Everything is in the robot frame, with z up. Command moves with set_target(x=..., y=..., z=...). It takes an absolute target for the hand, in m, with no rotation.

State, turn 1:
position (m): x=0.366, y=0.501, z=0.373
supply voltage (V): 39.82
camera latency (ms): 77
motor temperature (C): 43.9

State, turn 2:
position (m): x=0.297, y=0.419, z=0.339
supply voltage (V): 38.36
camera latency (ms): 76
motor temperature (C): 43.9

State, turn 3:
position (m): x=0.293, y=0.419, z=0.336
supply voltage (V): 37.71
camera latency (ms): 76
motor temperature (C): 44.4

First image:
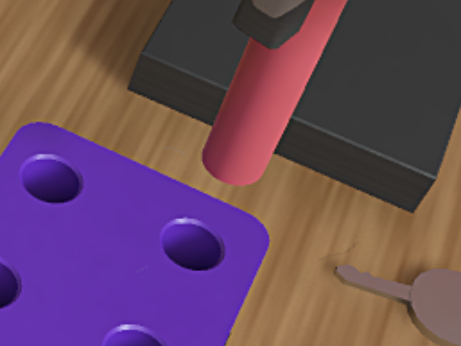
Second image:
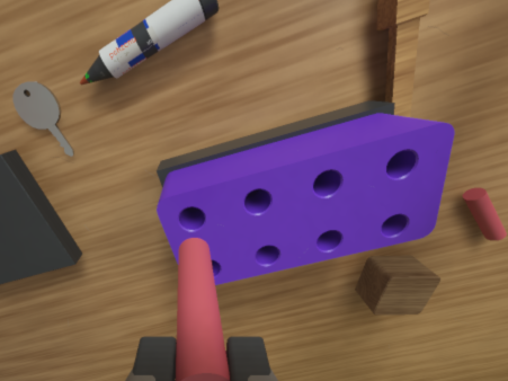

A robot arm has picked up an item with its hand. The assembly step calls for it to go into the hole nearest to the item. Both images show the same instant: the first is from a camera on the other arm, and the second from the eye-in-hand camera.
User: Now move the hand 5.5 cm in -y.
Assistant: set_target(x=0.293, y=0.364, z=0.336)
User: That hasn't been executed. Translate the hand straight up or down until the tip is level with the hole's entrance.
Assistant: set_target(x=0.293, y=0.419, z=0.308)
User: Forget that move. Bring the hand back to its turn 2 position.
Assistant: set_target(x=0.297, y=0.419, z=0.339)
